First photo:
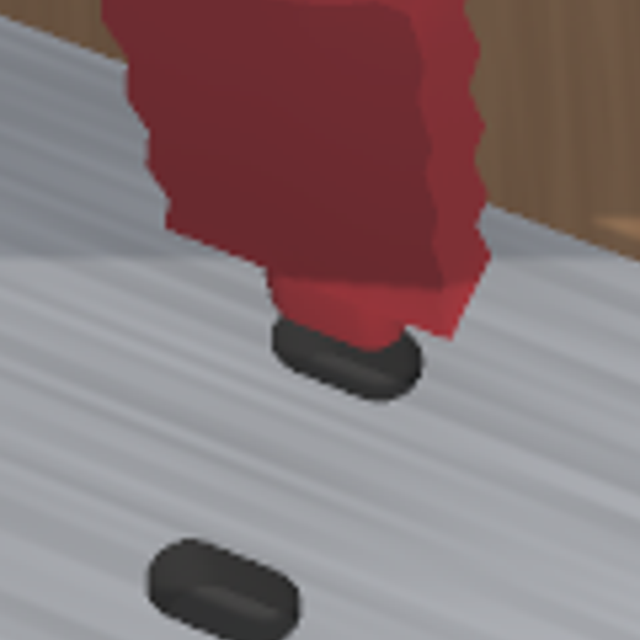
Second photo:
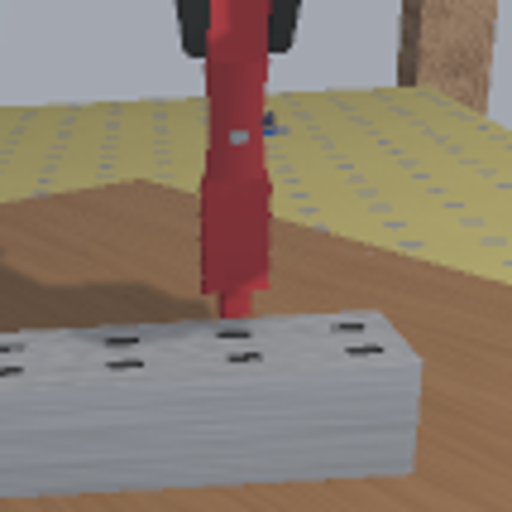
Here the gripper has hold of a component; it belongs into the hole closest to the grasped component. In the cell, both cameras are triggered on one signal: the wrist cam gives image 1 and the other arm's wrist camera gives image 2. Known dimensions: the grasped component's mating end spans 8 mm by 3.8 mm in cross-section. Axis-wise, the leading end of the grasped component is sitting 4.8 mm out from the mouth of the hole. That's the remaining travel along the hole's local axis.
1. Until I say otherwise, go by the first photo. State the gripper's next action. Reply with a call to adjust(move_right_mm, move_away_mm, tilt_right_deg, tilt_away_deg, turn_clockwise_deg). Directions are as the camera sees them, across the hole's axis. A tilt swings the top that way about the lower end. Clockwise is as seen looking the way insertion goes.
adjust(0.0, 0.0, 0, 0, 0)
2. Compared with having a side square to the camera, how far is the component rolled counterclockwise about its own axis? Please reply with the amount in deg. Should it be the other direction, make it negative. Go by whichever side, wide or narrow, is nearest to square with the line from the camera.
-34
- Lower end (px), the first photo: (339, 307)
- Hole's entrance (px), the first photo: (346, 349)
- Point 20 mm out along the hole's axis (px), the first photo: (311, 151)
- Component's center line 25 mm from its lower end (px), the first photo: (289, 26)
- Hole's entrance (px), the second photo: (234, 334)
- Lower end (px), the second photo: (234, 315)
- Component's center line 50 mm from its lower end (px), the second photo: (236, 101)
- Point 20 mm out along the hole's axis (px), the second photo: (235, 254)
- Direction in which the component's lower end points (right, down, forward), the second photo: [0.06, 0.90, 0.44]
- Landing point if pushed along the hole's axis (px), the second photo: (234, 334)
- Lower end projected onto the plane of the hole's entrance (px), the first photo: (346, 349)
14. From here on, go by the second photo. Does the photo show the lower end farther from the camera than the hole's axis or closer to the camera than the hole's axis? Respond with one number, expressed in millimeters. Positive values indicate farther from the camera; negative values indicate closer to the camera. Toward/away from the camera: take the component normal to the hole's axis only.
0.0
